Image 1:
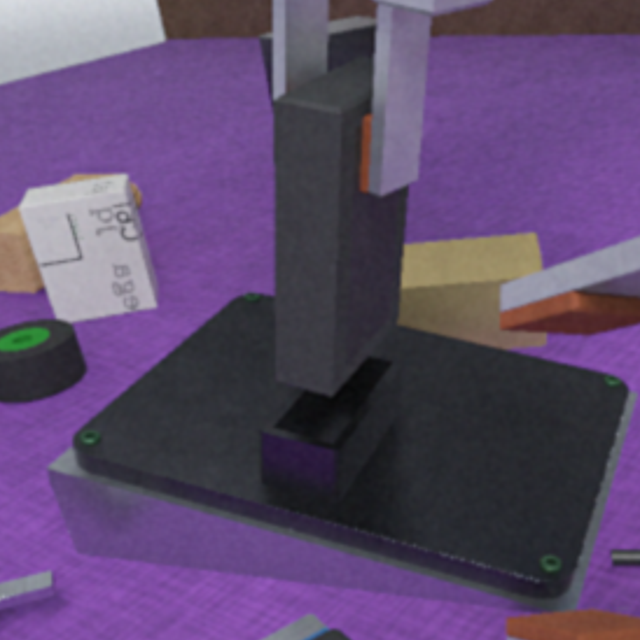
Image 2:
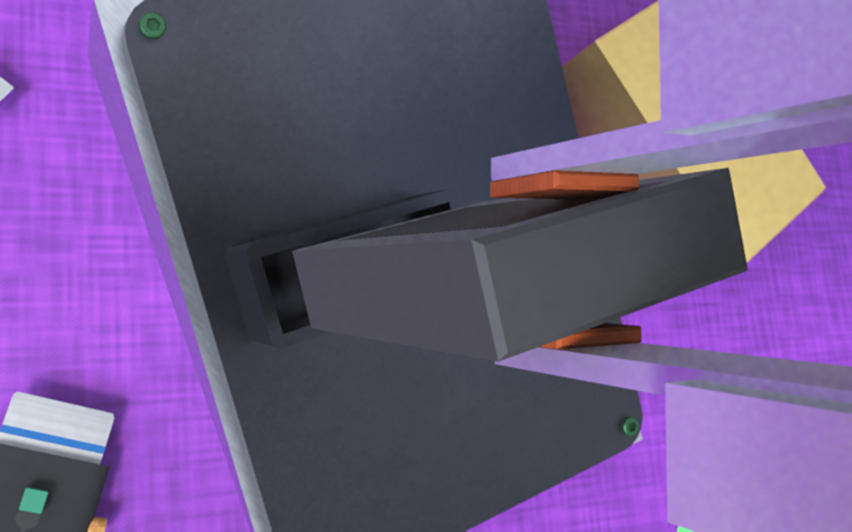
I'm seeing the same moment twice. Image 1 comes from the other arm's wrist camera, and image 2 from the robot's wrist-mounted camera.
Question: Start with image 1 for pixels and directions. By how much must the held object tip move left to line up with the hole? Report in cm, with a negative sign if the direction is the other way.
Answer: +0.05

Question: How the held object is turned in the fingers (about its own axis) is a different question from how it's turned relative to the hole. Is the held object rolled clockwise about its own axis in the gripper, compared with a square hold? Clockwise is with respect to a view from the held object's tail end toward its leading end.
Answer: no

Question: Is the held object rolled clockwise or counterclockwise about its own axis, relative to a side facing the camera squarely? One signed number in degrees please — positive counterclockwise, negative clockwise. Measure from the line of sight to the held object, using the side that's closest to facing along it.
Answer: -23.0

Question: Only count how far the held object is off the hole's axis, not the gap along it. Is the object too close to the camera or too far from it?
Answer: Too far

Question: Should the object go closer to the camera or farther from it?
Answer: Closer

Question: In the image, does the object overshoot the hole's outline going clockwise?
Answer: Yes.

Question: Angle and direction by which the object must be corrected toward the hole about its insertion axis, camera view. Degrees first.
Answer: 2.0° counterclockwise

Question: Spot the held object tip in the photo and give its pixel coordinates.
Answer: x=340, y=352

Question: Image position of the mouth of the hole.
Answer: x=337, y=392

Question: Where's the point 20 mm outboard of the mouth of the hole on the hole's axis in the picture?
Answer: x=339, y=319

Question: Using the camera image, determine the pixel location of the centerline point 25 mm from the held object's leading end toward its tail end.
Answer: x=344, y=254

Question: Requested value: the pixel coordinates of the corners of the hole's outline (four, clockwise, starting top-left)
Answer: x=340, y=349, x=394, y=362, x=332, y=443, x=272, y=427

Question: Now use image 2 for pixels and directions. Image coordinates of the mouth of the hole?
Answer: x=370, y=264

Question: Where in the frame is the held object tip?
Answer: x=400, y=261

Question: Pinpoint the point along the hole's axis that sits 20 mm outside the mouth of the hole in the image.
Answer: x=416, y=264

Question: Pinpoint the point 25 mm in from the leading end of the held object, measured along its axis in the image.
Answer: x=469, y=259

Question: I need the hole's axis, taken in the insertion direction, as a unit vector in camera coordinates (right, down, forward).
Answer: [-0.46, 0.00, 0.89]

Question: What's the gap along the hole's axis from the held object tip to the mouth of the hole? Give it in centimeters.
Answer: 1.03 cm

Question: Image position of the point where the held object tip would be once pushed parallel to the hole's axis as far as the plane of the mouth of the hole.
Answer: x=377, y=261

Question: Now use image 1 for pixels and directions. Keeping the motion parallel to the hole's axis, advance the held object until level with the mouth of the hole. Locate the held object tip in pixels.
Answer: x=339, y=389
